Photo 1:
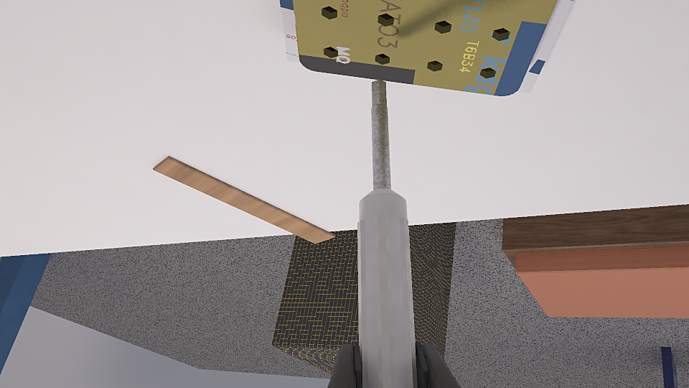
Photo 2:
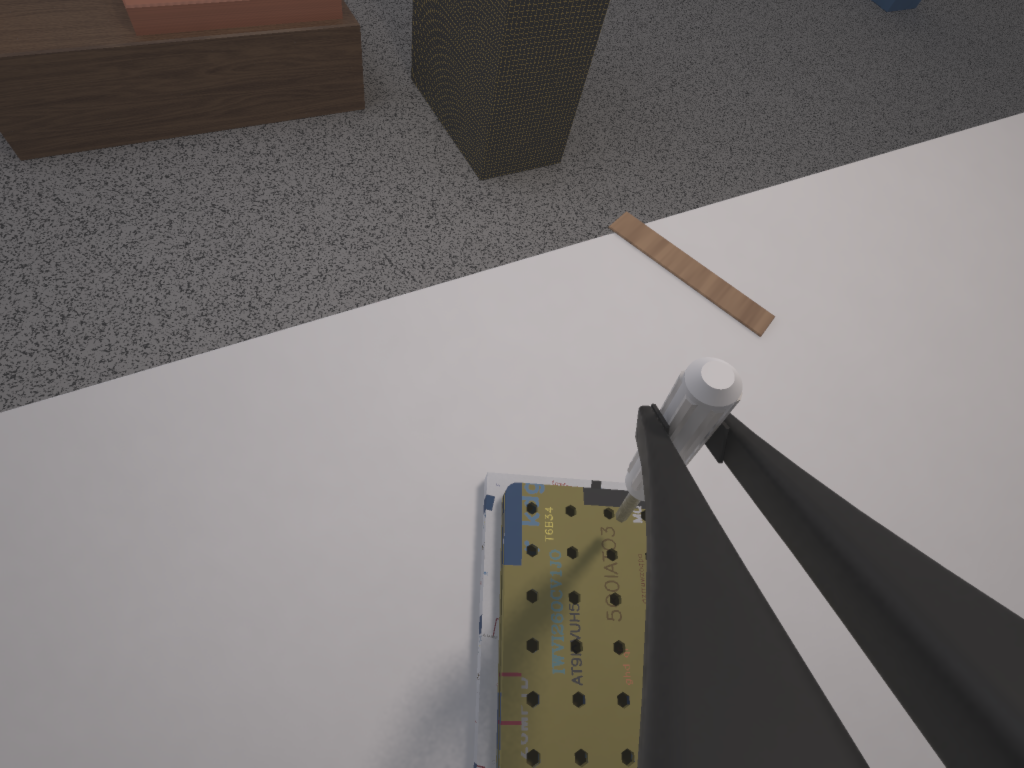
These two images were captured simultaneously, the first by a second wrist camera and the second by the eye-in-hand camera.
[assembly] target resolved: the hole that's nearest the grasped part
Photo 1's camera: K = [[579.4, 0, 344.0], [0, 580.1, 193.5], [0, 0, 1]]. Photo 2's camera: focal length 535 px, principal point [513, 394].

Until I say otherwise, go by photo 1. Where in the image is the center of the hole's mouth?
[382, 59]

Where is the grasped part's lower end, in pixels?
[378, 83]

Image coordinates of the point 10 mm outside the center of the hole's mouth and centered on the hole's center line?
[378, 82]

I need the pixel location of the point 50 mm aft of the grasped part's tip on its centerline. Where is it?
[383, 223]

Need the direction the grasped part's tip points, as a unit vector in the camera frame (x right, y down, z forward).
[0.00, -0.89, 0.46]

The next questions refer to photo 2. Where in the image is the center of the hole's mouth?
[608, 513]

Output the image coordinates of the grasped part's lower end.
[620, 516]

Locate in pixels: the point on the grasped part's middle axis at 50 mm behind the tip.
[648, 476]

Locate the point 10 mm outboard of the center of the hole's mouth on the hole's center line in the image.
[616, 507]

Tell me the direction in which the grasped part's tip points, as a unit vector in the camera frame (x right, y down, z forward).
[-0.02, 0.48, 0.87]

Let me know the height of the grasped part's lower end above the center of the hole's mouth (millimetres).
15.6 mm

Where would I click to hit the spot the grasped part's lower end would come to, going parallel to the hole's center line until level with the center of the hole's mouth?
[608, 526]

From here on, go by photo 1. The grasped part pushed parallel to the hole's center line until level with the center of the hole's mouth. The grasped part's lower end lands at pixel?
[385, 47]

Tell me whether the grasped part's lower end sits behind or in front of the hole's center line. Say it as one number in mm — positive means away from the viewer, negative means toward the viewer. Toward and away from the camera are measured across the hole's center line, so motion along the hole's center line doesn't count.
-6.2

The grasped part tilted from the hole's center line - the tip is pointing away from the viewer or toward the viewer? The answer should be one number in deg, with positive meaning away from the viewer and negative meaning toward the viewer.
1

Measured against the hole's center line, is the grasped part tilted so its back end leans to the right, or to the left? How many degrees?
right, 10°

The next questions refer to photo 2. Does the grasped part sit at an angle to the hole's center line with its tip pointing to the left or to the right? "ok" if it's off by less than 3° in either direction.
right

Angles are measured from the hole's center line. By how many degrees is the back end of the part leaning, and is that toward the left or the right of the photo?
10°, toward the left.
